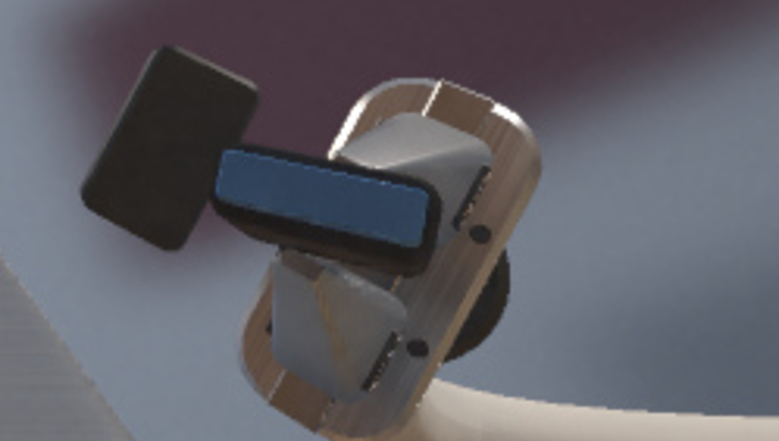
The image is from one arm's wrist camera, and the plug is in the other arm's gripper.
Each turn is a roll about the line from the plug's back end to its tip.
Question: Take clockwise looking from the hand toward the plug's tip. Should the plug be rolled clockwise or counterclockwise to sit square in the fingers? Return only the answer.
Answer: counterclockwise
